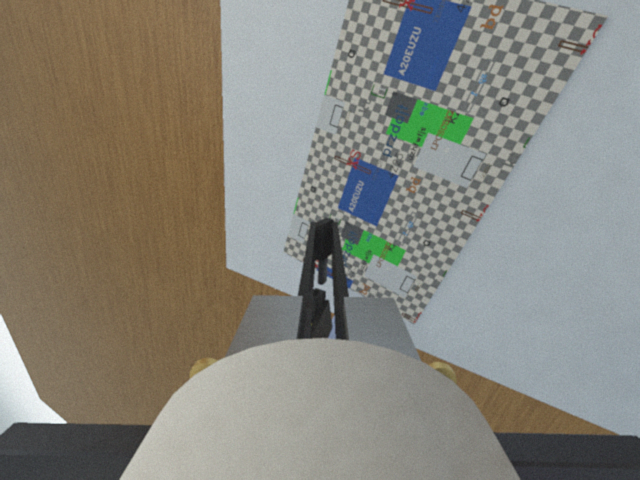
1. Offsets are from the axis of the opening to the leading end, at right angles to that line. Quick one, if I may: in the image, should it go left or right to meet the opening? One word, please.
left
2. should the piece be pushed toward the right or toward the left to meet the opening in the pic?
toward the left
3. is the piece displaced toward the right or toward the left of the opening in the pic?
toward the right
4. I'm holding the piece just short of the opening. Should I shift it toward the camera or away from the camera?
I should shift it away from the camera.
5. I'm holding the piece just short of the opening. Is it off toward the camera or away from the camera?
It's off toward the camera.
